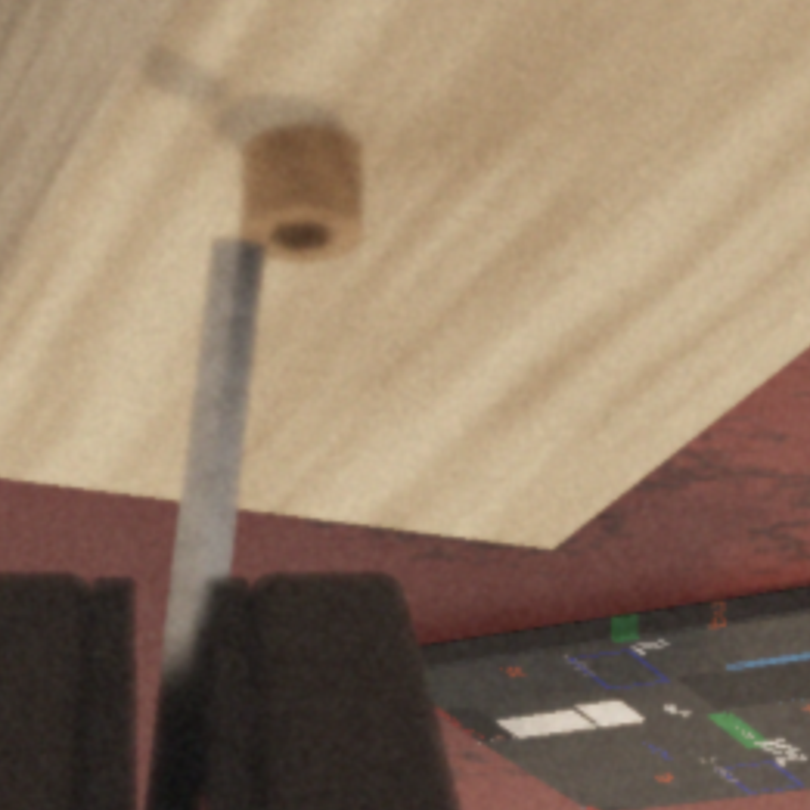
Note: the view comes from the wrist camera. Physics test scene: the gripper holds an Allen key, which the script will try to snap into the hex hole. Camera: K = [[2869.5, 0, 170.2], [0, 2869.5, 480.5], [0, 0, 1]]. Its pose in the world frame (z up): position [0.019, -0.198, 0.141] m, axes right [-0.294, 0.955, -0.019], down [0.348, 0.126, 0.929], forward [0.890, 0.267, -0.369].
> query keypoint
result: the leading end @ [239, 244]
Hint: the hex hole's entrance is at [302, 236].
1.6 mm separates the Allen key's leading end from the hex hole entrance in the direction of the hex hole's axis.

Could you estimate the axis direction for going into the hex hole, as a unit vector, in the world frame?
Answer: [0.00, 0.00, -1.00]
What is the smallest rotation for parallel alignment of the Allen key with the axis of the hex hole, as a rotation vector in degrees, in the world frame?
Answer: [-2, -12, 0]
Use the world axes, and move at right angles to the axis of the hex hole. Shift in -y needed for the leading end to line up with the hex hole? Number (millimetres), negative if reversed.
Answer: -3.9
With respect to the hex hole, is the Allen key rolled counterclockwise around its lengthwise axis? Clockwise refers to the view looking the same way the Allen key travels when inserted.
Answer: yes
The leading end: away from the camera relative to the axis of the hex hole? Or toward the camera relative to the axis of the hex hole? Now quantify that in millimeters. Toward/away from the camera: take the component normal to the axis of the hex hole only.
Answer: 2.3 mm toward
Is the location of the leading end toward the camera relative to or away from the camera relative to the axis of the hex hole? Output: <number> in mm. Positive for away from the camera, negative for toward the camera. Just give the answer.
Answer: -2.3
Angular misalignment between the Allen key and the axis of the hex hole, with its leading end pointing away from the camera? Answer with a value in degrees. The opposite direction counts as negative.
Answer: -11
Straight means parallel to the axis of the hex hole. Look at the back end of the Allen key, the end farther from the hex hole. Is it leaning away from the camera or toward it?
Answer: Away
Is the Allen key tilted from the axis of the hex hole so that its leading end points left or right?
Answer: right
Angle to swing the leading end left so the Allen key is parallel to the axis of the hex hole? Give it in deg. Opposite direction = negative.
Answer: 6
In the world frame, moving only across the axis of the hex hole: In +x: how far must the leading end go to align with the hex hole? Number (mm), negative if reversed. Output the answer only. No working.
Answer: 1.2
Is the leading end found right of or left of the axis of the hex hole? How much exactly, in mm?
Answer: 3.3 mm left
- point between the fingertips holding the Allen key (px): [170, 735]
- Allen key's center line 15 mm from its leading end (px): [206, 523]
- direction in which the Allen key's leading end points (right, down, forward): [0.12, -0.98, 0.18]
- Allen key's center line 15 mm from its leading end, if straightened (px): [236, 510]
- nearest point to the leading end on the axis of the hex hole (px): [302, 264]
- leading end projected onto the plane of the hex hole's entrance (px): [239, 216]
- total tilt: 12 degrees
